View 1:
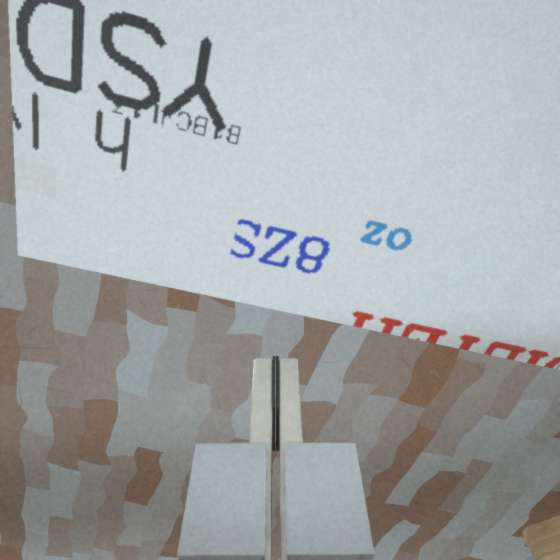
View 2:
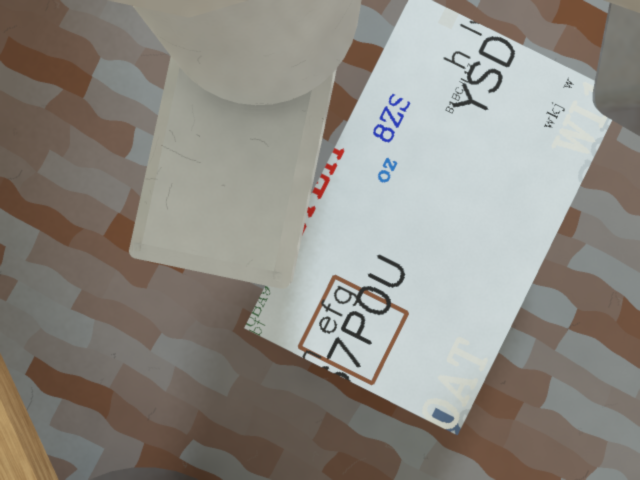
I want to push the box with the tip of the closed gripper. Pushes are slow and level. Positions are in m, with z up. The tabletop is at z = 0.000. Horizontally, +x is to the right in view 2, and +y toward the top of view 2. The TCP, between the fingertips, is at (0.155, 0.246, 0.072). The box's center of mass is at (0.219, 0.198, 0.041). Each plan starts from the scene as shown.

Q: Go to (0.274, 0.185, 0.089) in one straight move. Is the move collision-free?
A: No.

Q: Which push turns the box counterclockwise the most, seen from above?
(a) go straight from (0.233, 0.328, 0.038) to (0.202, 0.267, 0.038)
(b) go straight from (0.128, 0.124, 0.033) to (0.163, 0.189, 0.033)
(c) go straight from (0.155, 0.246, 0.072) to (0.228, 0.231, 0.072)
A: (a)

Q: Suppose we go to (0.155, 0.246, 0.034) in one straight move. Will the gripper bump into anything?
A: No

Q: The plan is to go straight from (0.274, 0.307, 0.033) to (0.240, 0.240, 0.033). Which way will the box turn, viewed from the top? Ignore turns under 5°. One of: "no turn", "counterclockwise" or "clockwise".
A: no turn

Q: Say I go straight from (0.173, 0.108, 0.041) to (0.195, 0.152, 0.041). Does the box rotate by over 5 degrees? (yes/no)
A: no
